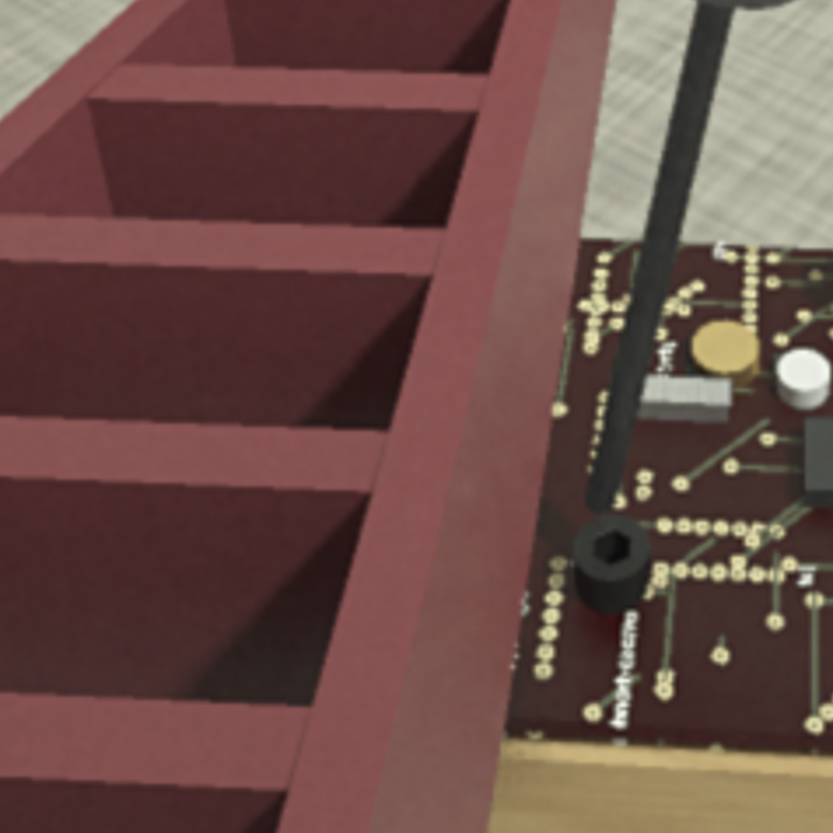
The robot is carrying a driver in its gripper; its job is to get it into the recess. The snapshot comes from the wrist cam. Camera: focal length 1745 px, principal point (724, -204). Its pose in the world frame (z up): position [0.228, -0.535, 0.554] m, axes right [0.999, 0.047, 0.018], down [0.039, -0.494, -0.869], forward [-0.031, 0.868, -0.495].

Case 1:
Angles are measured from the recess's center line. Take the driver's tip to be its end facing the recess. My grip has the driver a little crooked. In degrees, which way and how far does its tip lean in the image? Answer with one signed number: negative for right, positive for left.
12°
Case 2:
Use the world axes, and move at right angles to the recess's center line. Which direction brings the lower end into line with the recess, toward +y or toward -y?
-y
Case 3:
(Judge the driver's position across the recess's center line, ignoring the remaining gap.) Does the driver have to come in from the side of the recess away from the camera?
Yes
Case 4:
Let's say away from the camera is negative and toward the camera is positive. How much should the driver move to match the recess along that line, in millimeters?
+2.6 mm
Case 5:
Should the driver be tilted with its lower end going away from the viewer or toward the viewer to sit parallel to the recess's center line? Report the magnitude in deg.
9° away
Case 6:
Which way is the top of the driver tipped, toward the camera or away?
away
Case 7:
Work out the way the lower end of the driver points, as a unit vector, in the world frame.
[-0.18, -0.17, -0.97]
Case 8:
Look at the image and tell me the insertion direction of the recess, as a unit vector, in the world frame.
[0.00, 0.00, -1.00]
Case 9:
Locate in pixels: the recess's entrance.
(611, 546)
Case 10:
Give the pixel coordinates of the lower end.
(599, 503)
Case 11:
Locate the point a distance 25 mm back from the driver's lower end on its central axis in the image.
(651, 281)
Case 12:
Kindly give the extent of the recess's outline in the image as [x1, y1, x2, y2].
[592, 529, 631, 564]
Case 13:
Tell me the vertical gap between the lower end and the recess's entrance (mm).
2.8
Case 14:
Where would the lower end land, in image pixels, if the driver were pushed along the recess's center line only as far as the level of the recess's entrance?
(599, 522)
